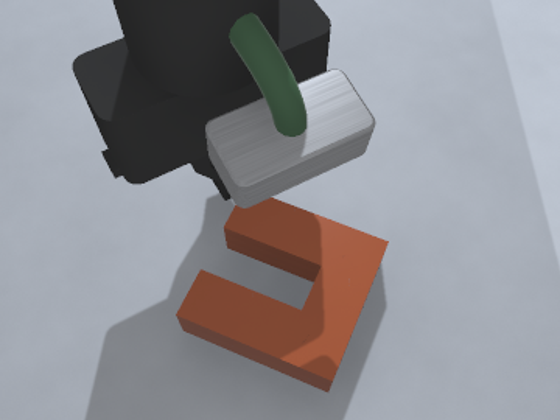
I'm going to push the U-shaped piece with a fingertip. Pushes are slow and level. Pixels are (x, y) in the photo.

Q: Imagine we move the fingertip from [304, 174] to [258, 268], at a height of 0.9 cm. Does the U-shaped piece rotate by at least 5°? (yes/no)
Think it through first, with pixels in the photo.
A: In the photo, it goes mostly down.
The center of mass is at [292, 289].
The push's line passes left of the center of mass.
Pushing down, left of the center of mass, turns it counterclockwise.
Answer: yes
